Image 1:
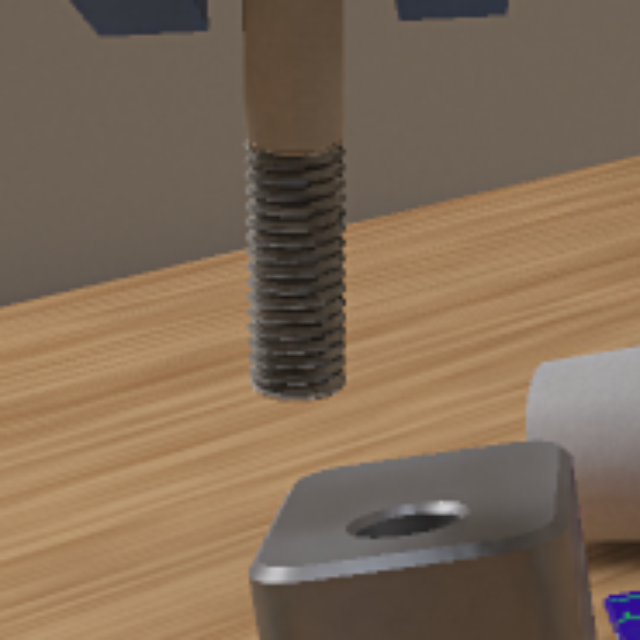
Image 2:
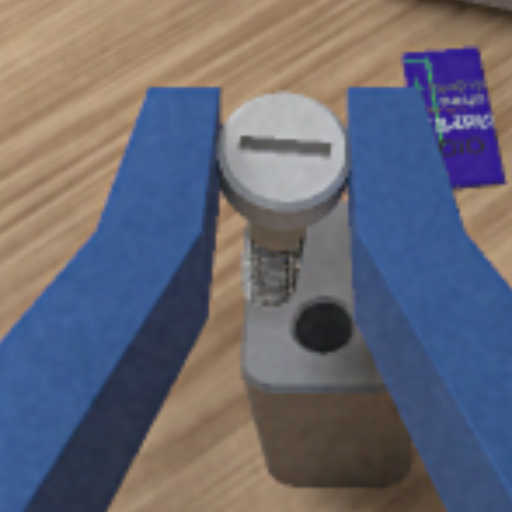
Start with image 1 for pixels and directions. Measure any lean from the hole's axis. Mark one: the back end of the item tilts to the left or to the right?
right
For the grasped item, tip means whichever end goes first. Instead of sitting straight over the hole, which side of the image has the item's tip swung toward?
Left
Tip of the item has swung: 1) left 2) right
1
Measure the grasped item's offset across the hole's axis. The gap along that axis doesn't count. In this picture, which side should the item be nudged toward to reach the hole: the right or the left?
It should be nudged toward the right.
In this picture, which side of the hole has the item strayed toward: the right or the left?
It has strayed toward the left.
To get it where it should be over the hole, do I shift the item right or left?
right
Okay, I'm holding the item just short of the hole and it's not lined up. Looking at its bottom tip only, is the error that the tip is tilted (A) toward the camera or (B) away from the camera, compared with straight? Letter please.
B
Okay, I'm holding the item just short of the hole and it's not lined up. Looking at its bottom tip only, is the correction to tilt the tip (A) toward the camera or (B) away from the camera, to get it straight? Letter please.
A
